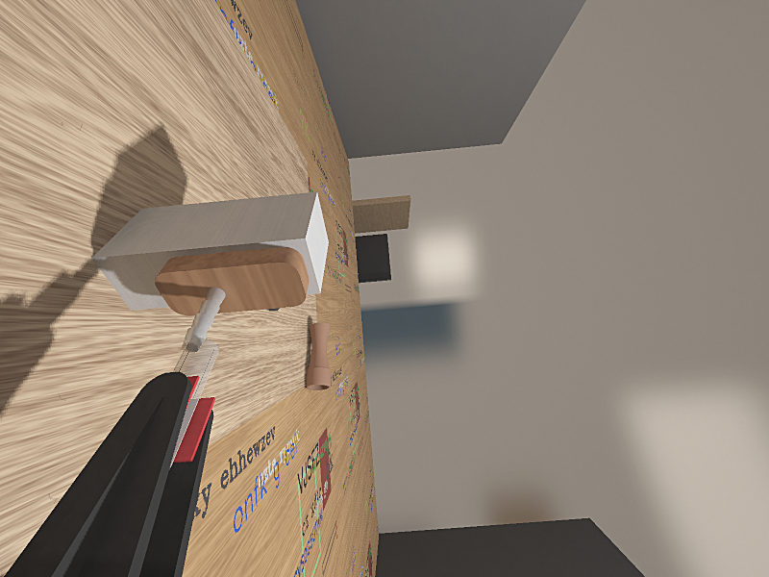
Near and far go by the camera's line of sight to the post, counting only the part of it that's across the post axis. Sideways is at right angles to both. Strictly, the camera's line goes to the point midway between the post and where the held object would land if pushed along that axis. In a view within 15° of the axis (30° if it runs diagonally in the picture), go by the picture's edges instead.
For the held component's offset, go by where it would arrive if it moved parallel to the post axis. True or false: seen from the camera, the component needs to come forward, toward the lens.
False
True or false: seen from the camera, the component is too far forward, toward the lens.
True
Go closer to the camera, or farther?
Farther.
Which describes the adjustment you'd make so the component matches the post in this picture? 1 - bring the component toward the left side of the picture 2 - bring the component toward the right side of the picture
1
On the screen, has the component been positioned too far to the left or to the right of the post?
It has been positioned too far to the right.
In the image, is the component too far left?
No
